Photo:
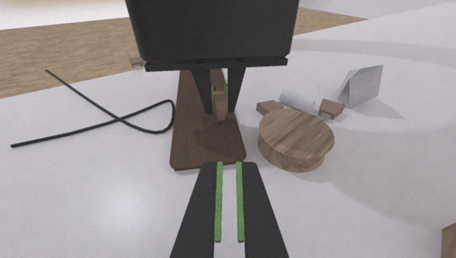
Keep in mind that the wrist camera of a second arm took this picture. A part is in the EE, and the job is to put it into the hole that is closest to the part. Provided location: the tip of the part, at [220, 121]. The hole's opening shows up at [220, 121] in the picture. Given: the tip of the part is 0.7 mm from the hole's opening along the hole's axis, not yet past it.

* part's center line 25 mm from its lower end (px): [220, 100]
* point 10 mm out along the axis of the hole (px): [220, 114]
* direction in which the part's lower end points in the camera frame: [0.00, 0.81, 0.58]
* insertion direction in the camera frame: [-0.01, 0.74, 0.67]
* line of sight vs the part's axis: 57°
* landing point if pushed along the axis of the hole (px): [220, 121]

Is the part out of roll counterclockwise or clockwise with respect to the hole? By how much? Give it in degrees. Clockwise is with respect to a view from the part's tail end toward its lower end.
Can't tell exactly from this view: somewhere between 9° clockwise and 29° counterclockwise. I'd look again from closer, or from another side.

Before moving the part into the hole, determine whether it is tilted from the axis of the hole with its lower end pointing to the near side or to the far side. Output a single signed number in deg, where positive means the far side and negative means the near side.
-7

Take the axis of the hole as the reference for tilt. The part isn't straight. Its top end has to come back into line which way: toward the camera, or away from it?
toward

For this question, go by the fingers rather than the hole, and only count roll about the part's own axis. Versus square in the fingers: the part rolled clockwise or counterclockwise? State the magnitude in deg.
Unclear from this view: probably between 21° clockwise and 17° counterclockwise. A closer look or another angle would help.
